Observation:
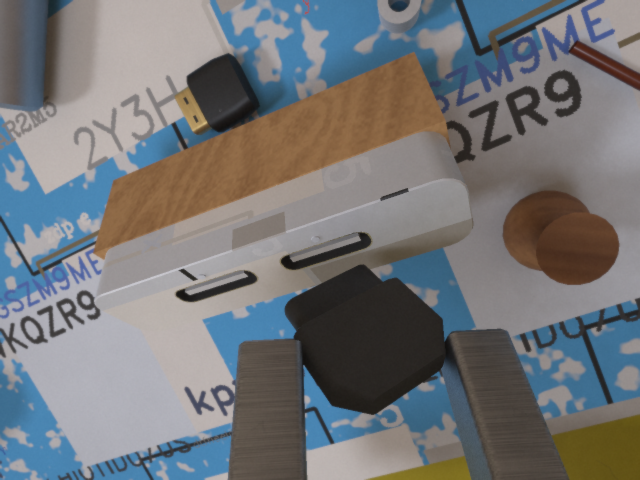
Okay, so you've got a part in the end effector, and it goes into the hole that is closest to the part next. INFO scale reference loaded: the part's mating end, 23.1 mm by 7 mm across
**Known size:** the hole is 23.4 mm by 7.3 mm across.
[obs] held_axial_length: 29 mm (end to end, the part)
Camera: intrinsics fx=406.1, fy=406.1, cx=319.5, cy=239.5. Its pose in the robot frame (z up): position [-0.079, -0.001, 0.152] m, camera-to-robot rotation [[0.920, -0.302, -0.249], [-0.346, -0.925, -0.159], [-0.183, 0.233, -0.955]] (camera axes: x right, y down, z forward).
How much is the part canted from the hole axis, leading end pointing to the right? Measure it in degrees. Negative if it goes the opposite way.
-27.3
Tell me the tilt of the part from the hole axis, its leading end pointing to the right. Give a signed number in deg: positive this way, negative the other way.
-27.3
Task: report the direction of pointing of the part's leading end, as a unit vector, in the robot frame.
[-0.49, 0.57, -0.66]
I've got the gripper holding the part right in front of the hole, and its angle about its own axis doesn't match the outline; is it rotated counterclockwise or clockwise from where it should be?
It's rotated 23.7° clockwise from where it should be.
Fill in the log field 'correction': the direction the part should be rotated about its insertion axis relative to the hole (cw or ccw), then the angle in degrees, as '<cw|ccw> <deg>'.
ccw 23.7
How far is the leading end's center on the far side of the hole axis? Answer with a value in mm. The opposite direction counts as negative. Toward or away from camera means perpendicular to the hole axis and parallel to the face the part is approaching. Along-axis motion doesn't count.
1.4
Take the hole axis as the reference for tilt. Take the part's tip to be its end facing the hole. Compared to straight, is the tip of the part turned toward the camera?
No
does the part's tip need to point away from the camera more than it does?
no
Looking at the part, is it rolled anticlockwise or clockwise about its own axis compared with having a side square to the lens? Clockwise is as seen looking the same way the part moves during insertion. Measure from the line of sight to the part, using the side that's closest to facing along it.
clockwise
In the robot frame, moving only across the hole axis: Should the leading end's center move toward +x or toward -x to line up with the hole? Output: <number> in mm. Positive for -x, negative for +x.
-1.2
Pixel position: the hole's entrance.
(325,252)
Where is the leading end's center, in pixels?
(327,290)
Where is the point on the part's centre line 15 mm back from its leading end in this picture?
(365,333)
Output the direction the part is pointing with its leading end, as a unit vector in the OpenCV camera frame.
[-0.53, -0.53, 0.66]
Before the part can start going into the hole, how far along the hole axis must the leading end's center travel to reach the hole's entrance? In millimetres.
10.0 mm
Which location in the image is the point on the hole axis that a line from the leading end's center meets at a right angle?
(330,286)
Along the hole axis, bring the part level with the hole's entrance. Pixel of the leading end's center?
(322,255)
